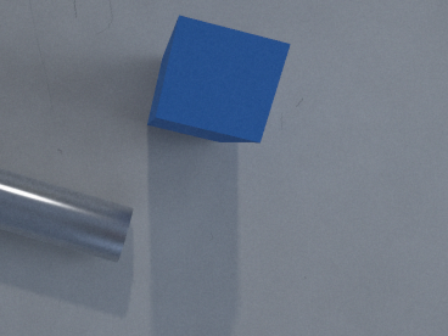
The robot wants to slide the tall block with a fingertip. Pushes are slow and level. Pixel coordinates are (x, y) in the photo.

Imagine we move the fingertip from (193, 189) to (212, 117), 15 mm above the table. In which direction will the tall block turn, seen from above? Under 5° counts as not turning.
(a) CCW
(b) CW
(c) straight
a
